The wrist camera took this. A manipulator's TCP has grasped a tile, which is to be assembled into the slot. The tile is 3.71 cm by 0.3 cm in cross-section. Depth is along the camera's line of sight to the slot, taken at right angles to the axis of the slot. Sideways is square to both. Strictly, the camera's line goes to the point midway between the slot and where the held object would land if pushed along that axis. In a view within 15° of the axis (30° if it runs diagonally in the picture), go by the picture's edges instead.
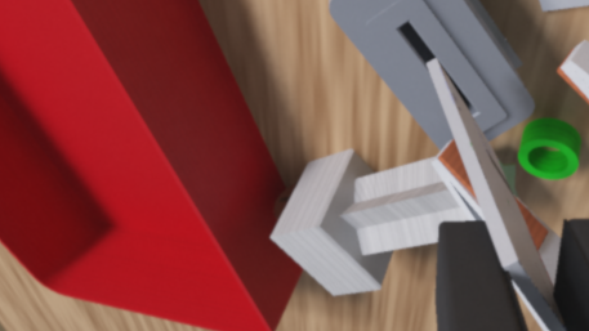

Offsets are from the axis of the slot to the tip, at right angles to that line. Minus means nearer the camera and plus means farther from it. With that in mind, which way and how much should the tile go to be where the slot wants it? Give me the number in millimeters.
-2.6 mm
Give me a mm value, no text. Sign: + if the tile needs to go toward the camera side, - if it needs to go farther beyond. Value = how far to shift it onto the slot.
2.6
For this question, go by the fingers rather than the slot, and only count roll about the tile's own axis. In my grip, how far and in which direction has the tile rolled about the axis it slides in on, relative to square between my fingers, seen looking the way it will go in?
30° counterclockwise
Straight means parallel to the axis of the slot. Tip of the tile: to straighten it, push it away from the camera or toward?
Away
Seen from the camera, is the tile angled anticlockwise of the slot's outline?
No
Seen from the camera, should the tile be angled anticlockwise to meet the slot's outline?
Yes
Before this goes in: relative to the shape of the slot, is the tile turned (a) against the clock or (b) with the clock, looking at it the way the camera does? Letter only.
b
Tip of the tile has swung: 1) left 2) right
1
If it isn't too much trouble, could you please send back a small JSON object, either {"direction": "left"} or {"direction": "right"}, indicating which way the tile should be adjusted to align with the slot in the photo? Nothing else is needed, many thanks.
{"direction": "left"}
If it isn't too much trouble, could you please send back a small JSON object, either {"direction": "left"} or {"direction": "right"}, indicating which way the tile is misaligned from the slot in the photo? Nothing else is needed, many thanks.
{"direction": "right"}
